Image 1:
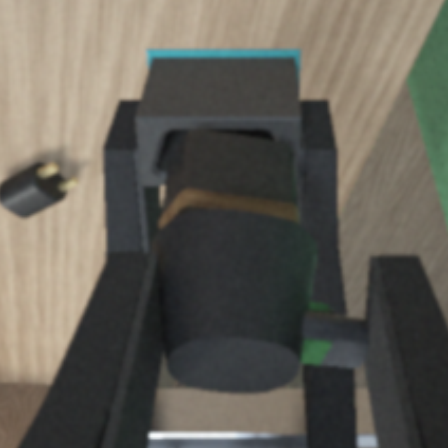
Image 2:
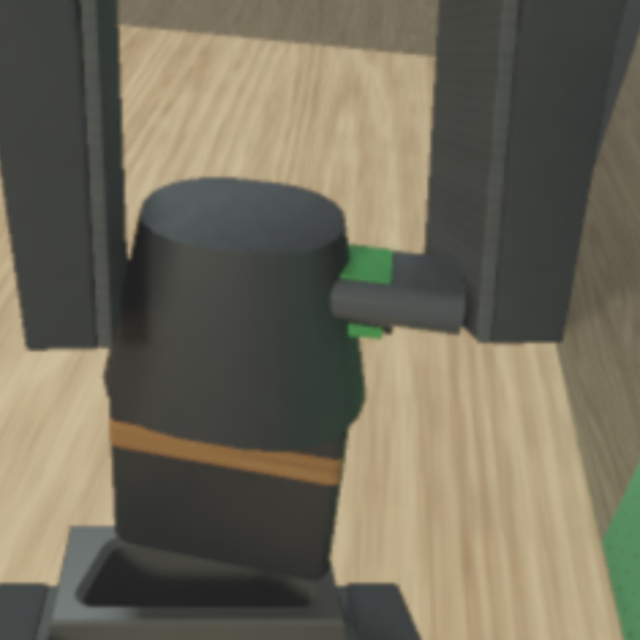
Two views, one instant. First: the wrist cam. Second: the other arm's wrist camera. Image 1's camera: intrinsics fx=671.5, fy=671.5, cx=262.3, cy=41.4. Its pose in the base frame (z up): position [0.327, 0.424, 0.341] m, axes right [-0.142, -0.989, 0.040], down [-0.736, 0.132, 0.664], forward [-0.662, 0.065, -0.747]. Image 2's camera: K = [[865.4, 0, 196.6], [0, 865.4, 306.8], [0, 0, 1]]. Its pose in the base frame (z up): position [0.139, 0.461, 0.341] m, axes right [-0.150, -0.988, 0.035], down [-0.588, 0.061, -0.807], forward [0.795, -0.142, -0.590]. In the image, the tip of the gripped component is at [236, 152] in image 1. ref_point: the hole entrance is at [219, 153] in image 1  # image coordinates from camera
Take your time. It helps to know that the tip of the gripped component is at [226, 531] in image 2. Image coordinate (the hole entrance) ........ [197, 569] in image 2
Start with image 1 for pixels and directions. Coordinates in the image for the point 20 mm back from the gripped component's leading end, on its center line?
[235, 228]
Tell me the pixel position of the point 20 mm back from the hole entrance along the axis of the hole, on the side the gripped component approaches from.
[214, 216]
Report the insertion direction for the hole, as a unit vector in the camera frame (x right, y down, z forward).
[-0.01, -0.48, 0.88]
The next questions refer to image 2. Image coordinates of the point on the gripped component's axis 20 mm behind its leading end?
[232, 414]
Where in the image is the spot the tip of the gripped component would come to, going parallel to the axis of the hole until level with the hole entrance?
[225, 553]
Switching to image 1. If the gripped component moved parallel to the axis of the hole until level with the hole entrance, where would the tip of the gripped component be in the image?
[236, 142]
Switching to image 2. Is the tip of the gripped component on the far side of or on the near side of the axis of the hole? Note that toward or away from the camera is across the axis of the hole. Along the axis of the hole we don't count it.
far side
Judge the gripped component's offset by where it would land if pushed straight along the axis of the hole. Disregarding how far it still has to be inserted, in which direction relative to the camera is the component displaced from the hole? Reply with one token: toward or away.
away
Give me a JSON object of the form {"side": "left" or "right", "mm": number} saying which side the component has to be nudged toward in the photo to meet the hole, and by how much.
{"side": "left", "mm": 3.8}
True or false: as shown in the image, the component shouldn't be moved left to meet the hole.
False
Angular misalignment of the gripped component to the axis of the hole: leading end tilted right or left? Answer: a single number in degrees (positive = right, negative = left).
-1
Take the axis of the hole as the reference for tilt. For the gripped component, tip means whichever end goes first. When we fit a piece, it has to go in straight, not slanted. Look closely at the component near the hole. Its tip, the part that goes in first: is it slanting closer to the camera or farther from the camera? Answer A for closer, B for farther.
B
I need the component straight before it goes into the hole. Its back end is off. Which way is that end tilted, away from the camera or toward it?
Toward the camera.
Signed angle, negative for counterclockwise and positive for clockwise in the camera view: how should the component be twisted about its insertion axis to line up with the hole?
-14°
